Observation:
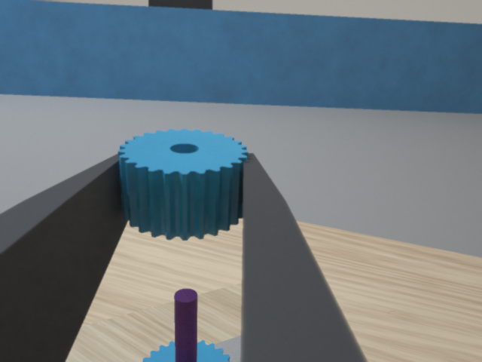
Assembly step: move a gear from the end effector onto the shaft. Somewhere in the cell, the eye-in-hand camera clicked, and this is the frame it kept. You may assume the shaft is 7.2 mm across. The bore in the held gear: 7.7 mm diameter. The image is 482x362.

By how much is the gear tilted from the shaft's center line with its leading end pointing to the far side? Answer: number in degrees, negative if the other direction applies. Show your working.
If it were straight, the gear would be seen about 65° from end-on
It's seen about 62° from end-on
Its upper end leans 65 - 62 = 3° to the near side, so its leading end points to the far side
So: 3
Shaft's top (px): (185, 295)
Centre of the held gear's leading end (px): (184, 208)
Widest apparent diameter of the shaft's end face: 23 px
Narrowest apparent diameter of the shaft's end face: 14 px
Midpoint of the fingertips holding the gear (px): (188, 179)
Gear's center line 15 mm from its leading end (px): (184, 159)
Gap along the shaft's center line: 29.7 mm
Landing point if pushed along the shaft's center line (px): (185, 295)
